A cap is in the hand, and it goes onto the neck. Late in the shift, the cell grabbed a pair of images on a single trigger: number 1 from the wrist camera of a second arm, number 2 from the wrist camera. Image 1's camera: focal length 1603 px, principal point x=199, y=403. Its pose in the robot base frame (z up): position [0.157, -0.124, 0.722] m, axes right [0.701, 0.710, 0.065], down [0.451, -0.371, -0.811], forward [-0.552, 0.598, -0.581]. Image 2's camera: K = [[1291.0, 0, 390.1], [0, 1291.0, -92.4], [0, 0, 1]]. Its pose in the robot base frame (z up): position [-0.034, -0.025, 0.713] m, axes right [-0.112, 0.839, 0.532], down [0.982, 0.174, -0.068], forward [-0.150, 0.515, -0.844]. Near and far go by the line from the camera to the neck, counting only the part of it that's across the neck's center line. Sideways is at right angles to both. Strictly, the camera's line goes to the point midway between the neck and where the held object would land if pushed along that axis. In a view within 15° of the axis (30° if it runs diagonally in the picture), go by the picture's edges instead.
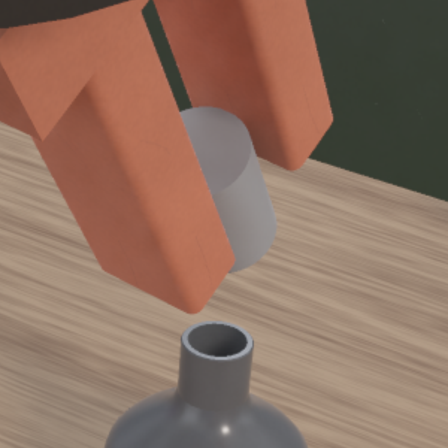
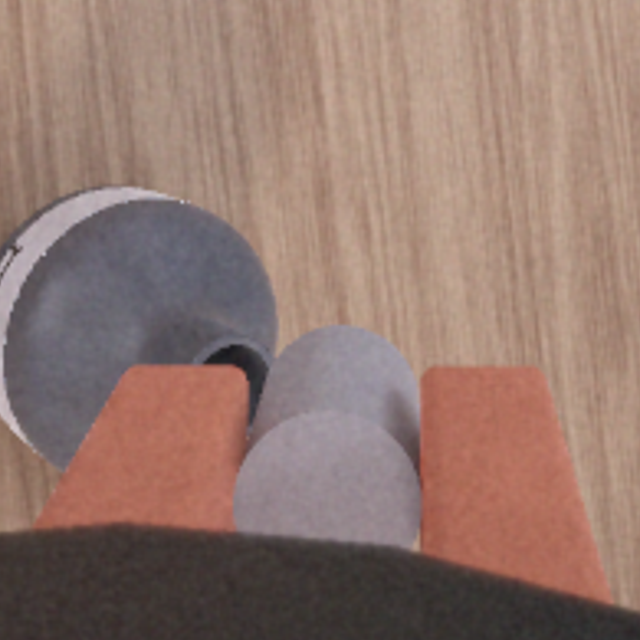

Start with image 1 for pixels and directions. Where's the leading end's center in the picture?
x=227, y=230

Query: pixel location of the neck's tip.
x=217, y=339

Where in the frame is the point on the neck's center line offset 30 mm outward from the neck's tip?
x=230, y=185

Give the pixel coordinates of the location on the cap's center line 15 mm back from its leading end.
x=209, y=182

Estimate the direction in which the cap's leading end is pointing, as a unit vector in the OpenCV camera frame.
[0.21, 0.42, 0.89]

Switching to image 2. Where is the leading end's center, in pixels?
x=340, y=402

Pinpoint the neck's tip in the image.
x=231, y=390

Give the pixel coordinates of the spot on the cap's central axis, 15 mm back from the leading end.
x=333, y=462

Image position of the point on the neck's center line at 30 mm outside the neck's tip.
x=361, y=465

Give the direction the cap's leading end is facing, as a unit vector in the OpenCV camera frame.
[0.01, 0.00, 1.00]

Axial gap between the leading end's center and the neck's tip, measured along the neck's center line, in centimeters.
1.89 cm

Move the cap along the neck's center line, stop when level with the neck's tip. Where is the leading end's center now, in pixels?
x=262, y=362

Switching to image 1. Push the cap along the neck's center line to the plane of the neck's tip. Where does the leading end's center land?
x=219, y=324

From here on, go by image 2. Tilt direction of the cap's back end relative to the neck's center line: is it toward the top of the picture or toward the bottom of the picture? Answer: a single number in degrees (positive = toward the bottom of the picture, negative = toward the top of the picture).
21

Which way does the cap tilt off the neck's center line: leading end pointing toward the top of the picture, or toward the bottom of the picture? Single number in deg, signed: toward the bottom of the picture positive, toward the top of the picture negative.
-21

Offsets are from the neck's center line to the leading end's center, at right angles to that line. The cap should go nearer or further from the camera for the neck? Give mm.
Nearer, 2.0 mm.

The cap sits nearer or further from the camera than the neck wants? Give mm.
Further, 2.0 mm.

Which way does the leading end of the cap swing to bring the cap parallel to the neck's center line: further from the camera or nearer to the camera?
nearer

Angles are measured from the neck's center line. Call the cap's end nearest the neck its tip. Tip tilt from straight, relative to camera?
26° away from the camera.
